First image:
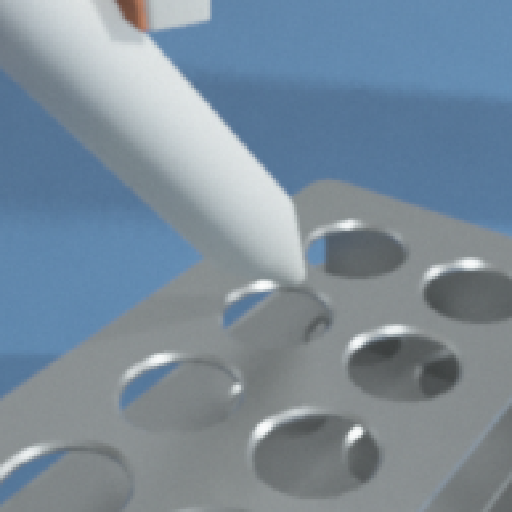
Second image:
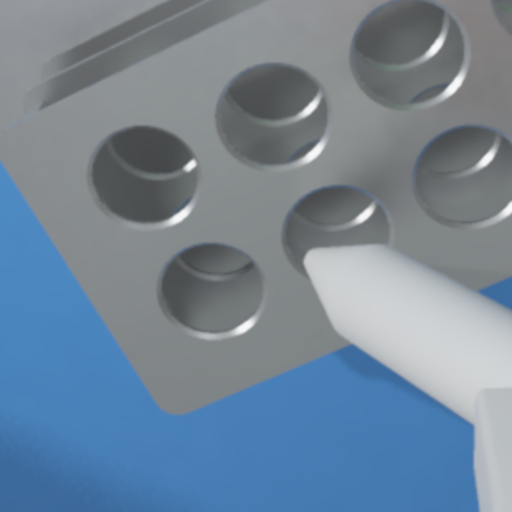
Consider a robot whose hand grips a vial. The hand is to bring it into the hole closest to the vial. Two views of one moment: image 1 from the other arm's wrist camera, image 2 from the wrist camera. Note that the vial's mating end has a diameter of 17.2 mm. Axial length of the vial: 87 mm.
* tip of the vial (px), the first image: (294, 276)
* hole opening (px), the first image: (276, 313)
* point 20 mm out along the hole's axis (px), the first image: (272, 217)
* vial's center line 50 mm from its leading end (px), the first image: (124, 101)
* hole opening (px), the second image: (338, 236)
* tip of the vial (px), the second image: (313, 259)
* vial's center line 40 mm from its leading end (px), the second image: (473, 354)
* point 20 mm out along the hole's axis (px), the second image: (346, 294)
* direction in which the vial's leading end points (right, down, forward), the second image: [-0.56, -0.19, 0.81]
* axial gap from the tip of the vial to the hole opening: 5 mm
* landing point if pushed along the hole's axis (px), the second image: (312, 244)
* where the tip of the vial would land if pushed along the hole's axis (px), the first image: (295, 301)
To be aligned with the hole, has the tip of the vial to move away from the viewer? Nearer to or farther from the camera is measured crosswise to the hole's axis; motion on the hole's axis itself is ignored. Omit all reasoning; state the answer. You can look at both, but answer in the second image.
no
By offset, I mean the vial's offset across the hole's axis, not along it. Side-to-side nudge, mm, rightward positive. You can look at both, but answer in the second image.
5 mm
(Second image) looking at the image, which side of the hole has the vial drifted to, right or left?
left
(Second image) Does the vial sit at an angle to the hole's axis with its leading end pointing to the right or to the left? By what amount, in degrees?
left, 35 deg
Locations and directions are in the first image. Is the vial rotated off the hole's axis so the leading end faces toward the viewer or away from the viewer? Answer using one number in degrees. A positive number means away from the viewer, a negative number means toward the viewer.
21
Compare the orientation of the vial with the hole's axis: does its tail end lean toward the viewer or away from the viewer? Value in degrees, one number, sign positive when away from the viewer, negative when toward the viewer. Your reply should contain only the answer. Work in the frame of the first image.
-21
